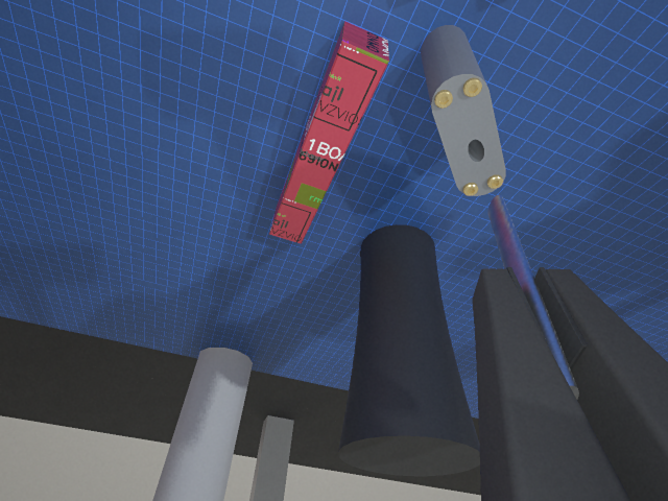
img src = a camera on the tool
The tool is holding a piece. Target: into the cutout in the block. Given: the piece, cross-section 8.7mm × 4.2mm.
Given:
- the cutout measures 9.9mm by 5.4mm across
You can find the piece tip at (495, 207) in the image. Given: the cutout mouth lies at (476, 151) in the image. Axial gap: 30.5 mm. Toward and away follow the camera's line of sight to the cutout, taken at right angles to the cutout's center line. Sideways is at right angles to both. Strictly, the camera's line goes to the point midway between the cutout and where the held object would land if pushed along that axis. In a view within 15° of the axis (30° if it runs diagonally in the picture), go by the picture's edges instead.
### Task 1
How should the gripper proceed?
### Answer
Swing the piece's back end 12° farther from the camera, pivoting on its tip. Roll it 25° counterclockwise, as seen from its back end. Move the piece 1 mm left. Then slide it straight in.
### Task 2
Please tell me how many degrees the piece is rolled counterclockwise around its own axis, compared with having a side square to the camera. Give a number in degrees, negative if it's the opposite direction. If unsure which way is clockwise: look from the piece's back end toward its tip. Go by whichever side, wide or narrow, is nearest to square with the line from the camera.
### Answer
-29
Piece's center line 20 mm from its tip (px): (509, 245)
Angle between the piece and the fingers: 8°
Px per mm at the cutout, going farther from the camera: 2.3
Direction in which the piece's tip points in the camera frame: [0.15, -0.60, 0.79]
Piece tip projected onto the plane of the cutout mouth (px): (477, 150)
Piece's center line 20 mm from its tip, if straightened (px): (511, 256)
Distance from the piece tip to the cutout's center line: 1 mm
